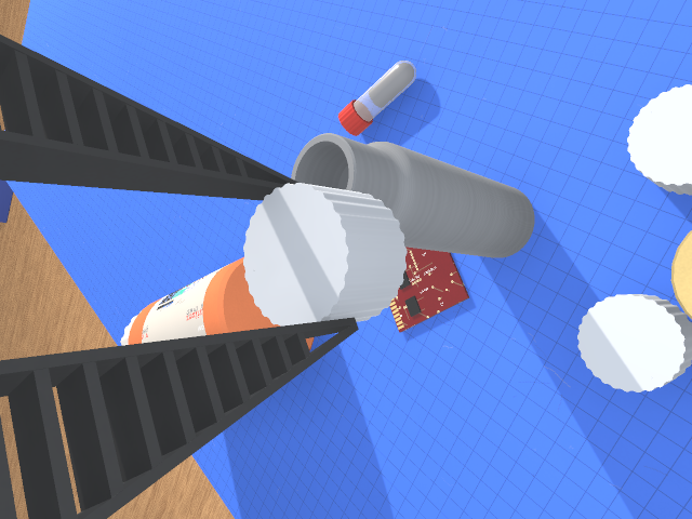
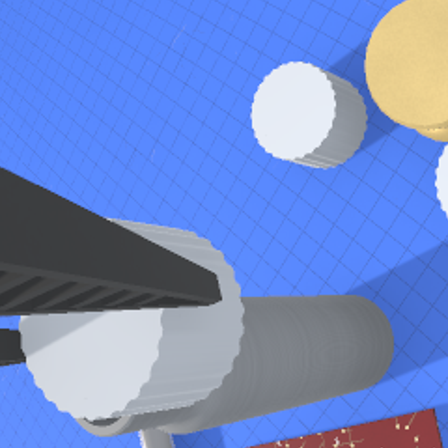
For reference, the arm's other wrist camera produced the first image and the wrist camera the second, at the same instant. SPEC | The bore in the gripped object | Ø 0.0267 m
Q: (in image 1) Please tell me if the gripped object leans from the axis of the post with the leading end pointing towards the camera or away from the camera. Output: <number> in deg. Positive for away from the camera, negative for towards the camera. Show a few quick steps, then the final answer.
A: If it were straight, the gripped object would be seen about 42° from end-on
It's seen about 39° from end-on
Its rear end leans 42 - 39 = 3° towards the camera, so its leading end points away from the camera
Answer: 3
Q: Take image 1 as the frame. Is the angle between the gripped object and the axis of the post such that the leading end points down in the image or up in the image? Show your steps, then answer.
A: Leading end at (352, 256)
20 mm back along its center line: (292, 256)
If it were straight, that would be at (289, 251)
The difference has a component of 4.6 px down in the image
At about 4.77 px/mm, that's 4.6 / 4.77 = 1.0 mm
Its rear end leans asin(1.0 / 20) = 3° that way, so its leading end points up in the image
Answer: up
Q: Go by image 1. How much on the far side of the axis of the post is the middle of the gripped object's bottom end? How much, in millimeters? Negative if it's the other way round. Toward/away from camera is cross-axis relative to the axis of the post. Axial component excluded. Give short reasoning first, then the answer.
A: Image 1: leading end at (352, 256), post at (320, 179)
Image 2: leading end at (168, 318), post at (96, 376)
Let g be the gap along the axis, d the offset away from image 1's camera, and s the offset downward in image 1
s ≈ 18.0 mm
In image 1 it looks -11.5 mm out along the axis: 0.72 g + 0.69 d - 0.06 s = -11.5
In image 2 it looks -8.3 mm across the axis (down is positive): 0.86 d + 0.5 s = -8.3
Solving: g = 4.8 mm, d = -20.1 mm
Answer: -20.1
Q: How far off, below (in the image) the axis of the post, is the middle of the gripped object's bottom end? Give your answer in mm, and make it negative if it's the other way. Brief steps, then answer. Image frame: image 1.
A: Leading end at (352, 256), post at (320, 179)
Gap along the axis ≈ 4.7 mm
Pushed straight on, it lands at (364, 258)
Its miss has a component of 70.2 px down in the image
Scale that way ≈ 3.91 px/mm
Offset = 70.2 / 3.91 = 18.0 mm
Answer: 18.0
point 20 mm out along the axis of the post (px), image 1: (261, 164)
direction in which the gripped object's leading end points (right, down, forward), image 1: [0.64, 0.00, 0.77]
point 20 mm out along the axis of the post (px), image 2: (15, 385)
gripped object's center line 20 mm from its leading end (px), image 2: (85, 318)
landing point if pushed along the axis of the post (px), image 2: (186, 317)
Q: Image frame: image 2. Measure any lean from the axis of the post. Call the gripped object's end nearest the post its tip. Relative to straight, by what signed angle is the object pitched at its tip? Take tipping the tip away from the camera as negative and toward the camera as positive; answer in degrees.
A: -4°
